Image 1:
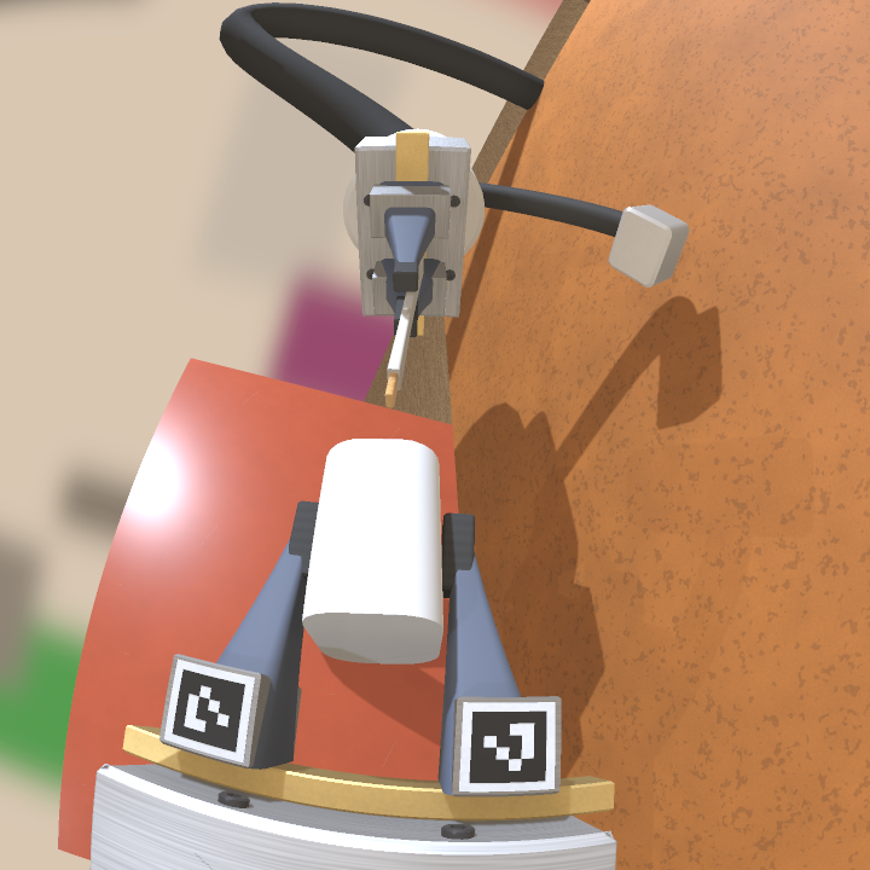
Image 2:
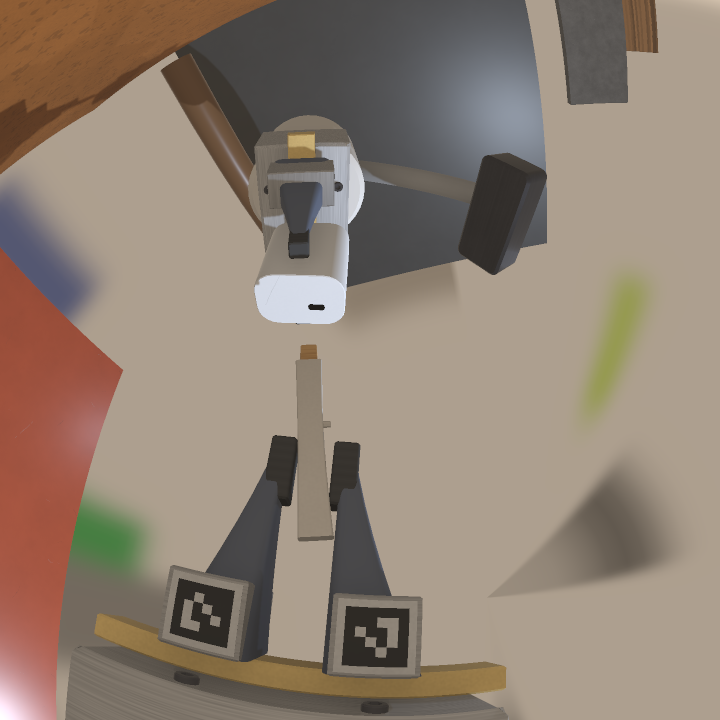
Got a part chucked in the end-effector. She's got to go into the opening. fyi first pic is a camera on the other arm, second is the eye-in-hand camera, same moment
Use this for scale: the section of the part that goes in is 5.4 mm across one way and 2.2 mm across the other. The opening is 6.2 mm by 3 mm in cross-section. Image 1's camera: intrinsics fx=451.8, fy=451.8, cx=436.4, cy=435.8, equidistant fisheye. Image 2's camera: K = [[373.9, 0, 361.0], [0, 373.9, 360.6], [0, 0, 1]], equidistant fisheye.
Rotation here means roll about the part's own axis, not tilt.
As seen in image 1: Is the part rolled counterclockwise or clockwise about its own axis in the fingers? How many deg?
clockwise, 1°
